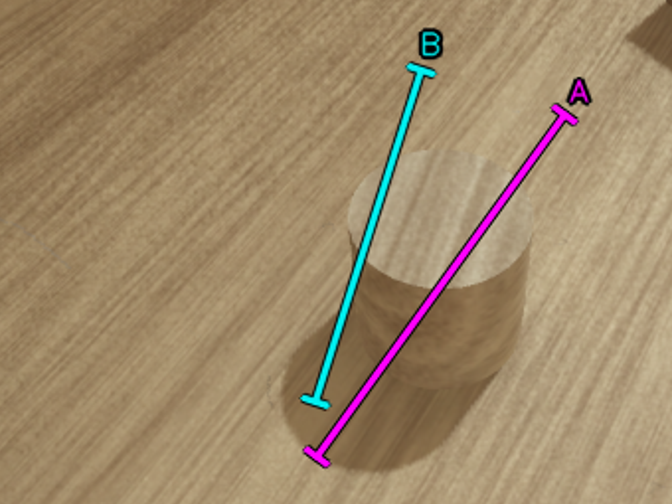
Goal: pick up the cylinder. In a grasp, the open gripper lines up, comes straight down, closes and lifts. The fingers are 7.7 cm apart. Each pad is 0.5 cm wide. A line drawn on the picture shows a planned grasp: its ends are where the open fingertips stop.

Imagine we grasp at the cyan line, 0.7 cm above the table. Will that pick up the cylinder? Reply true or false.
false
